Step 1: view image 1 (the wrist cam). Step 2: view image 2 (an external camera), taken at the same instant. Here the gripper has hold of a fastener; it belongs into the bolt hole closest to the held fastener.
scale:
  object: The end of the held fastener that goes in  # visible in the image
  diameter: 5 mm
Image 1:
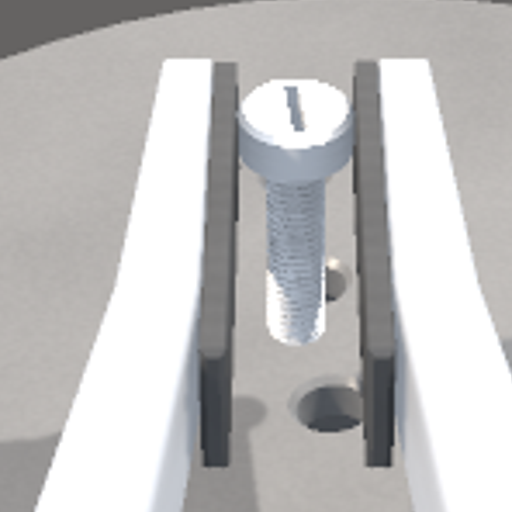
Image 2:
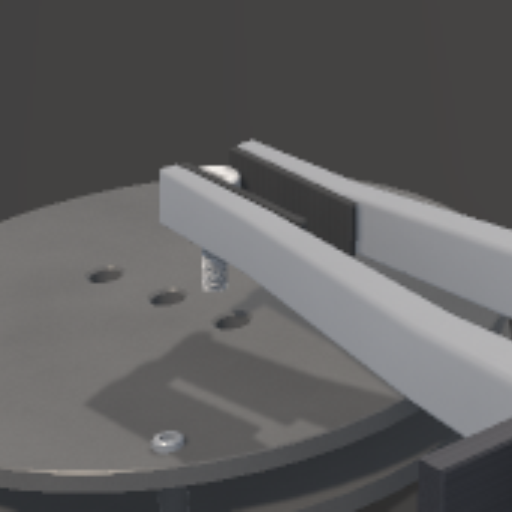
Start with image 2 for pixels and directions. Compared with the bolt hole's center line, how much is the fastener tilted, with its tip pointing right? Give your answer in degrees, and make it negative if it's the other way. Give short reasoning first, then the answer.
Tip at (214, 287)
20 mm back along its center line: (214, 189)
If it were straight, that would be at (205, 190)
The difference has a component of 9.0 px right
At about 5.48 px/mm, that's 9.0 / 5.48 = 1.6 mm
Its top leans asin(1.6 / 20) = 5° that way, so its tip points left
Final answer: -5

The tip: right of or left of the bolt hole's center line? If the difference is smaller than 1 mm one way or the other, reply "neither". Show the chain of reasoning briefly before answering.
Tip at (214, 287), bolt hole at (232, 320)
Gap along the axis ≈ 7.6 mm
Pushed straight in, it lands at (217, 323)
Its miss has a component of 14.8 px left
Scale that way ≈ 5.41 px/mm
Offset = 14.8 / 5.41 = 2.7 mm
Final answer: left
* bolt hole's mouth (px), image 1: (332, 402)
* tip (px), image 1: (296, 327)
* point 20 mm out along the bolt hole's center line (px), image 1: (317, 215)
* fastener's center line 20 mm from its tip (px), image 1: (295, 139)
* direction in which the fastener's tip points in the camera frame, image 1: [0.02, 0.85, 0.52]
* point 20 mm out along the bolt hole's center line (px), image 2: (223, 224)
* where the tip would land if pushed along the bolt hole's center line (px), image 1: (302, 396)
